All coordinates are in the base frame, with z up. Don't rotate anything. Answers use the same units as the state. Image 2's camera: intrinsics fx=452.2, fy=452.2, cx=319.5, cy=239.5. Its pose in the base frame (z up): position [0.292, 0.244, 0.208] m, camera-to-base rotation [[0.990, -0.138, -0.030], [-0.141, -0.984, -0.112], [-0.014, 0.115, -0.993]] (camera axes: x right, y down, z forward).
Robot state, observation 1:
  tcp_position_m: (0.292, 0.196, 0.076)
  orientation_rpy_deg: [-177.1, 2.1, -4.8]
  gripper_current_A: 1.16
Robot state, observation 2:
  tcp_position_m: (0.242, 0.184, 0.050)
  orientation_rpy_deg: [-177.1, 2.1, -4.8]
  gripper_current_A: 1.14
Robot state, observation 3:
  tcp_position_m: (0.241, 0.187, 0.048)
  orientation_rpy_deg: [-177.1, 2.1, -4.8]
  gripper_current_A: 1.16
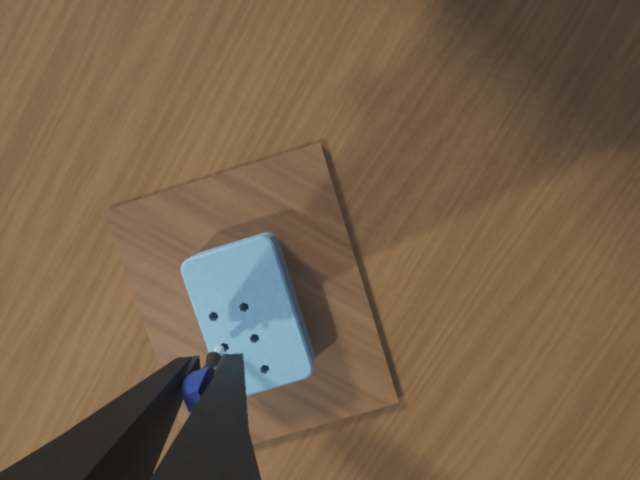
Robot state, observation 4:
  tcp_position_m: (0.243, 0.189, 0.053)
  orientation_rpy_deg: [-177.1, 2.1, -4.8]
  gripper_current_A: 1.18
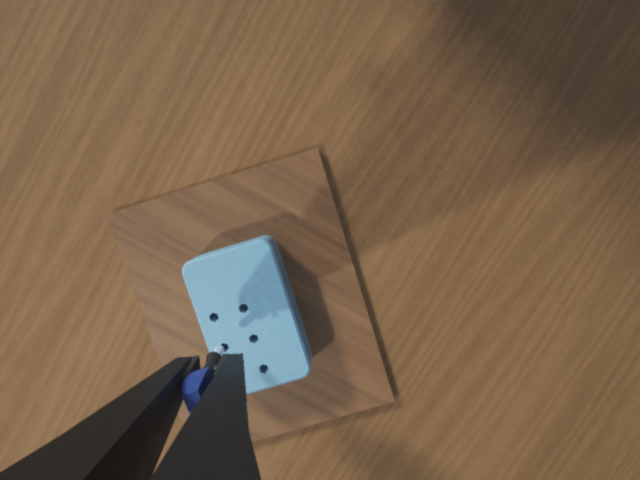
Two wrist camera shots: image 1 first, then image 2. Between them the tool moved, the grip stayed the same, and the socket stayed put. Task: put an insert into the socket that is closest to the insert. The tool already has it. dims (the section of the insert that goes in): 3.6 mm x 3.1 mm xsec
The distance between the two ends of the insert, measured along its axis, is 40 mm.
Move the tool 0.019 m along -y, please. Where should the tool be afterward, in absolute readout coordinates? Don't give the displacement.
(0.243, 0.170, 0.053)
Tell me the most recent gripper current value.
1.18 A
